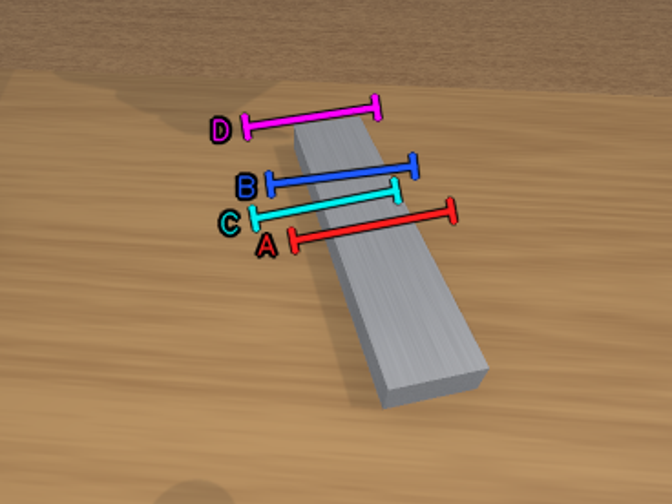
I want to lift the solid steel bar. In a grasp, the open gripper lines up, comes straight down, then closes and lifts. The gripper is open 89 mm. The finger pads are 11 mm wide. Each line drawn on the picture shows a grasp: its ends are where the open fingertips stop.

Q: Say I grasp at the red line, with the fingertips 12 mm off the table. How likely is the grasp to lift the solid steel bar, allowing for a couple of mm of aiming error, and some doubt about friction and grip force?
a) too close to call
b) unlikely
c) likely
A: c
